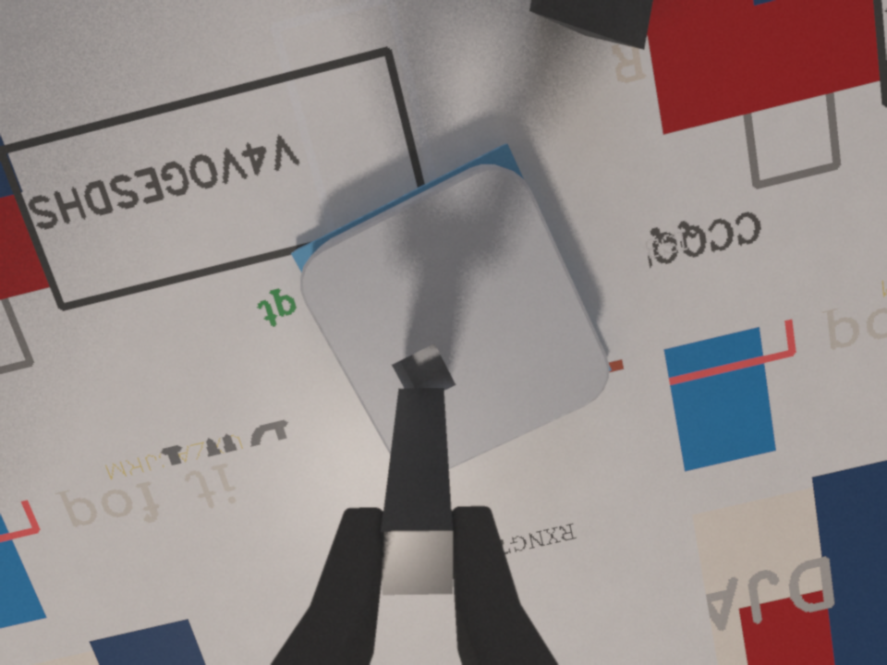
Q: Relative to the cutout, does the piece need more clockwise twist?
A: No.

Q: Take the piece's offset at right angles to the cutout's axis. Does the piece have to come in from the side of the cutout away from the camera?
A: Yes
